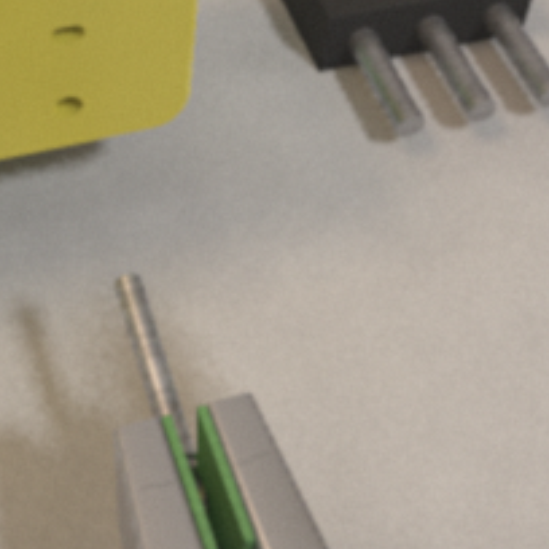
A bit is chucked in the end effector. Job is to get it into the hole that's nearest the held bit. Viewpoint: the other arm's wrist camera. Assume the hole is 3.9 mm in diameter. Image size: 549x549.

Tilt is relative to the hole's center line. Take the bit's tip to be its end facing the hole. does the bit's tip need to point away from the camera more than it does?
yes
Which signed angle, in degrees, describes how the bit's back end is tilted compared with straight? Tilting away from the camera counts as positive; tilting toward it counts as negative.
+7°
